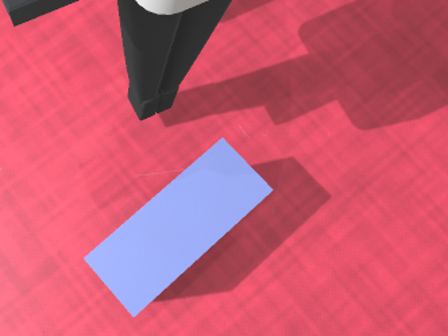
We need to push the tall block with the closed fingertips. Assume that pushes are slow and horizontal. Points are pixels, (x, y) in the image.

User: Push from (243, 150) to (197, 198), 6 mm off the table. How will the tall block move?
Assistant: It slides along with almost no turn.
